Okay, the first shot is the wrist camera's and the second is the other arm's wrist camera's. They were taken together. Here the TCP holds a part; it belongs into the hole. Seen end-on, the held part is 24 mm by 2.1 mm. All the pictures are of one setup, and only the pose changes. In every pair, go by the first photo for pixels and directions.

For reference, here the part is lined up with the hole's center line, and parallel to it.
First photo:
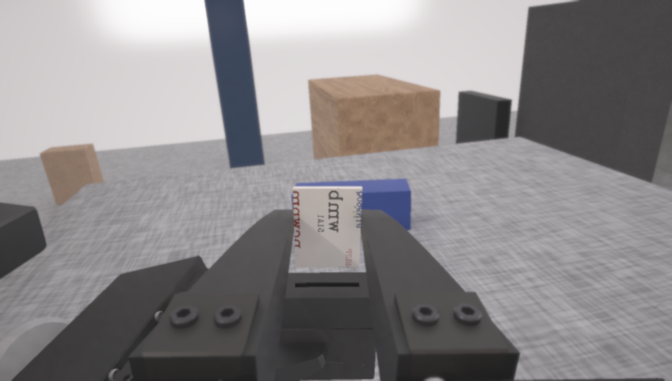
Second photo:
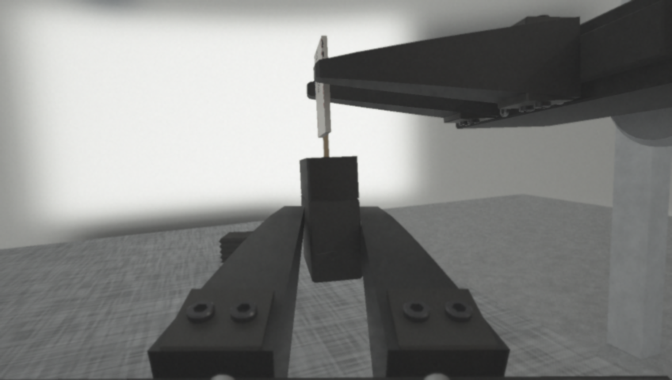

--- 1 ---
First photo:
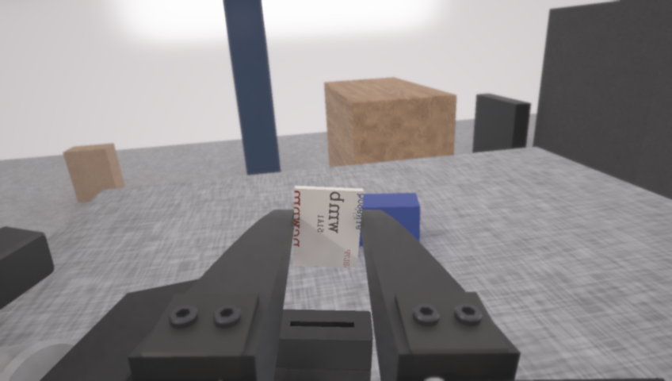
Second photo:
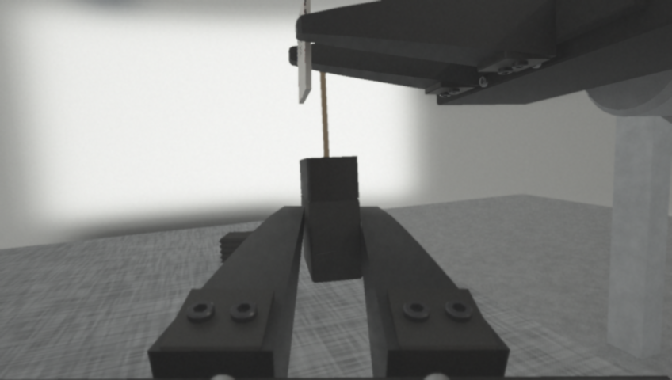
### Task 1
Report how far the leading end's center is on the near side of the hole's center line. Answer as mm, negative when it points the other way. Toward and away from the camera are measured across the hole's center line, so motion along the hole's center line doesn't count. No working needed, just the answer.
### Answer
-6
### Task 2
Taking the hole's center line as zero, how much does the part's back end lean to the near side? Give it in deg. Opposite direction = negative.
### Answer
+2
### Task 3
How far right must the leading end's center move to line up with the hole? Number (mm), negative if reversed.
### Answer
-1
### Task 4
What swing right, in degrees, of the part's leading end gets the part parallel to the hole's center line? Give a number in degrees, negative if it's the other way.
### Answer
+2
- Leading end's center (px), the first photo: (325, 265)
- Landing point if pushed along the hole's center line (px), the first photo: (325, 313)
